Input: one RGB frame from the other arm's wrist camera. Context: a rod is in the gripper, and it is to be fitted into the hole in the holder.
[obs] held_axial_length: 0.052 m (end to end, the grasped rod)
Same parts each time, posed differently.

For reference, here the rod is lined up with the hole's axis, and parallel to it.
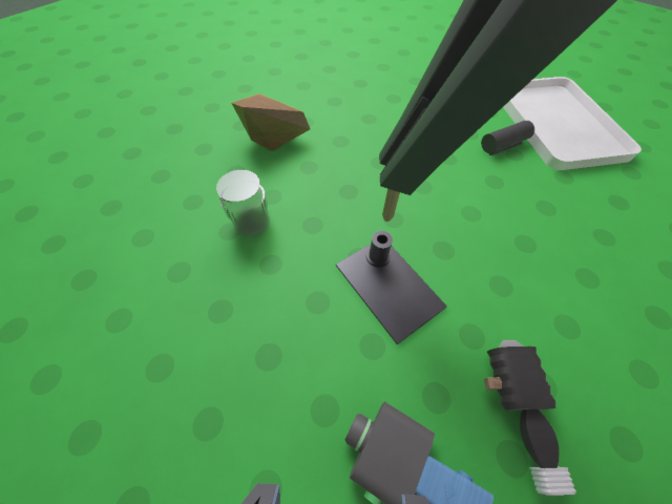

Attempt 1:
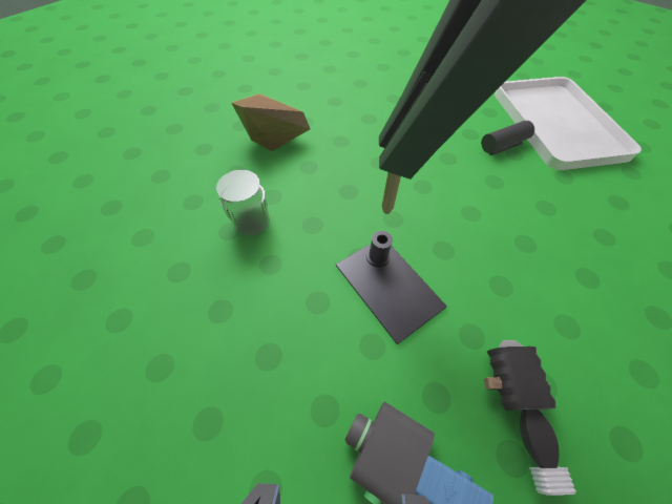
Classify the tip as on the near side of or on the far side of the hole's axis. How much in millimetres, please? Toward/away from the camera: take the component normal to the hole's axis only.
2 mm to the near side

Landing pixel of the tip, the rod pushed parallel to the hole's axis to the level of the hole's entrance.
[380, 240]

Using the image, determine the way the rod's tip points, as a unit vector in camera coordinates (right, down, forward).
[-0.02, 0.61, 0.79]

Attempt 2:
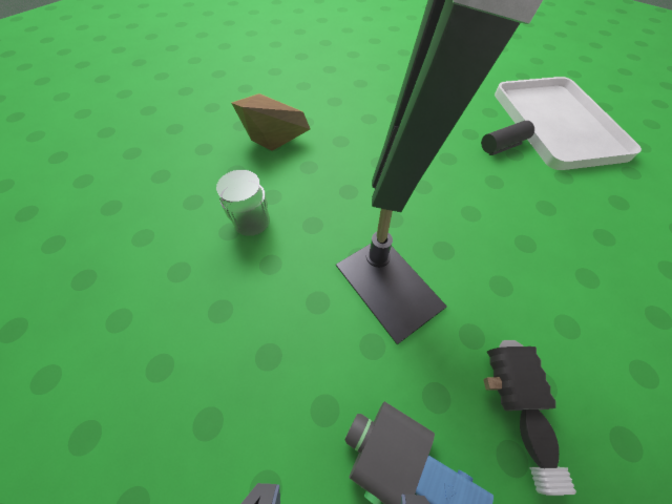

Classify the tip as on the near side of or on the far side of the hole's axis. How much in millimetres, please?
4 mm to the near side

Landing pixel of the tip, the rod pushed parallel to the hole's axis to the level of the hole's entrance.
[380, 243]

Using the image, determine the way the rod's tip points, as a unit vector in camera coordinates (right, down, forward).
[-0.02, 0.66, 0.75]

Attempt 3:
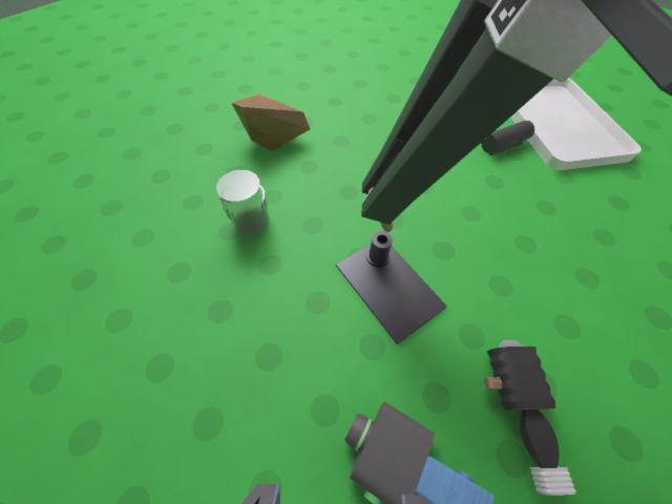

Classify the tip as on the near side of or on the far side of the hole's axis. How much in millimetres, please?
5 mm to the far side

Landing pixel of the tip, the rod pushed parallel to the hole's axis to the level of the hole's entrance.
[387, 235]

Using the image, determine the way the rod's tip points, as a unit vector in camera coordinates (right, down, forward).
[0.29, 0.36, 0.89]

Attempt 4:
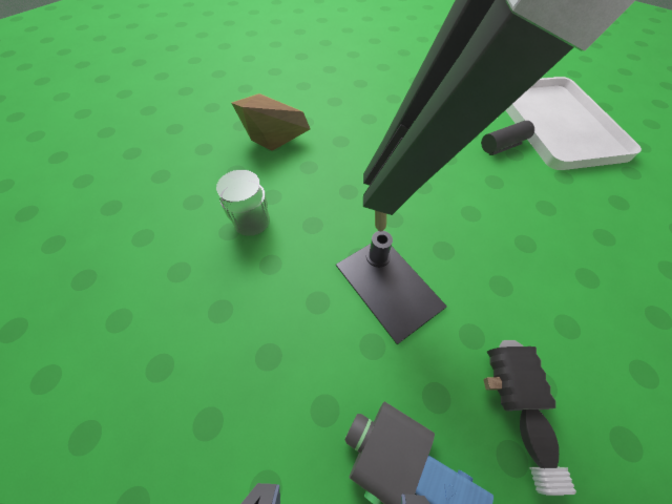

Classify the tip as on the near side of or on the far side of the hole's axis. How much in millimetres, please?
1 mm to the near side

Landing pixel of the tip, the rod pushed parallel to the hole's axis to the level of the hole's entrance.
[378, 239]

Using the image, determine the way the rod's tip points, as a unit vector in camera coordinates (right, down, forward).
[0.12, 0.46, 0.88]

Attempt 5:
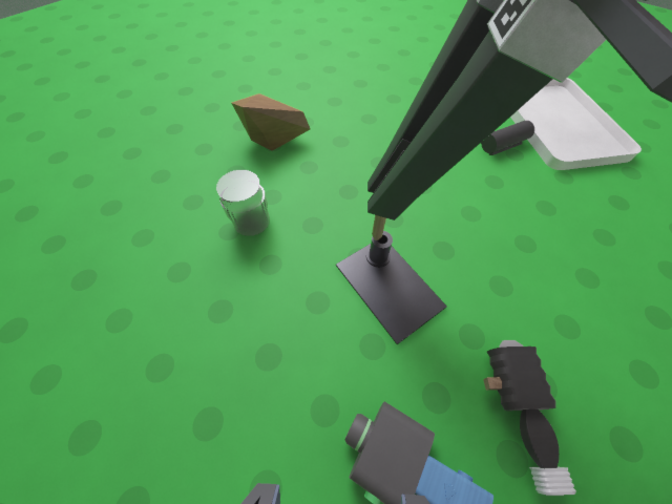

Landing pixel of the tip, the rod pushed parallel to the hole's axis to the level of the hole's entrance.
[376, 238]

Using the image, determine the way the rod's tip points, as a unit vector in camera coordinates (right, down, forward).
[-0.01, 0.54, 0.84]

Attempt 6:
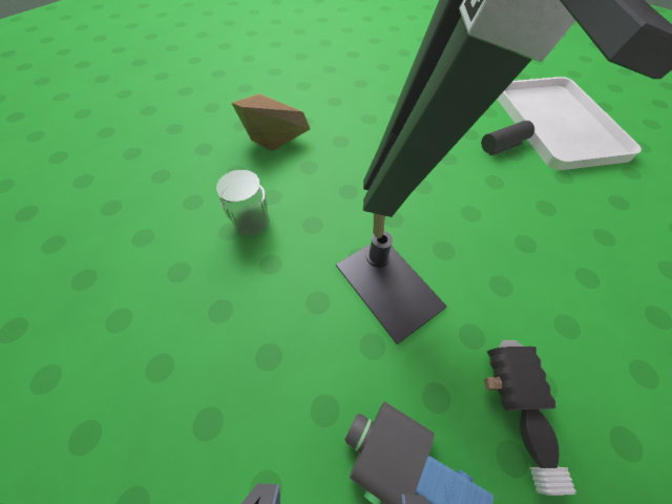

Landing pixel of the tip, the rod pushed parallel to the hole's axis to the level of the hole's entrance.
[377, 238]

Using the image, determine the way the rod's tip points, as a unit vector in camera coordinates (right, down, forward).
[0.07, 0.54, 0.84]

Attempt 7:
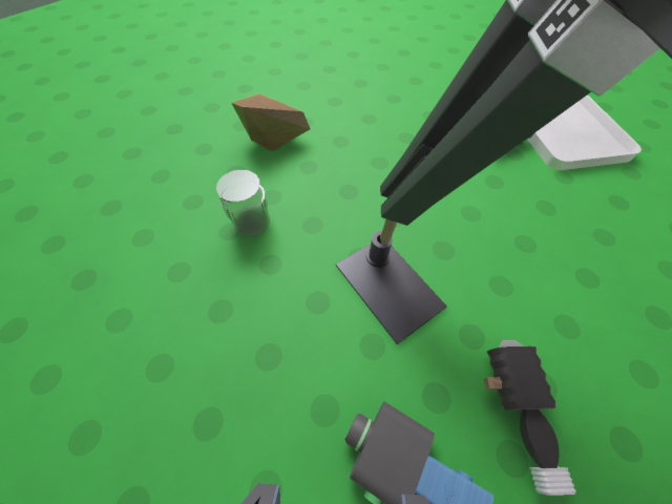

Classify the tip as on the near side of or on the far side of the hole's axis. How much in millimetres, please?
3 mm to the near side

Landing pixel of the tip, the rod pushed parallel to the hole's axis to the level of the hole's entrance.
[384, 242]

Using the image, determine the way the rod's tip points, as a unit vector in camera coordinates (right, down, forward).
[-0.06, 0.53, 0.84]
